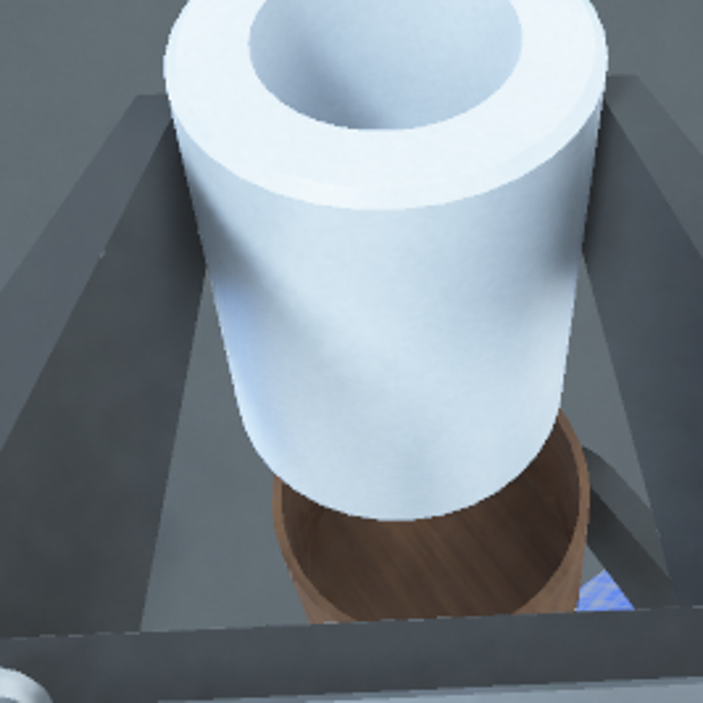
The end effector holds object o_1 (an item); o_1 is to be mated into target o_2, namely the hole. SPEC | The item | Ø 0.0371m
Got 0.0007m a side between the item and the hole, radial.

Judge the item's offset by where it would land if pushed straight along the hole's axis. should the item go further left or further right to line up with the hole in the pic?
further right
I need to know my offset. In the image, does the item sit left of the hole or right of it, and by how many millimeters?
Left of it, 1.7 mm
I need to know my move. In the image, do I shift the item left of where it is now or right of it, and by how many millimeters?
Right of it, 1.7 mm
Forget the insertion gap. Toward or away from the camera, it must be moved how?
Toward the camera
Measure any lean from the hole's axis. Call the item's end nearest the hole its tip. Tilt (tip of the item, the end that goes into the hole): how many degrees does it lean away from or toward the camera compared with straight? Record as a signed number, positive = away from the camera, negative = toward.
-3°
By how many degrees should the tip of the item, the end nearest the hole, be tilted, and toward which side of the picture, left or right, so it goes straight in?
3° to the right
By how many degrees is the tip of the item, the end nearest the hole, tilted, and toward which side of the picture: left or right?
3° to the left
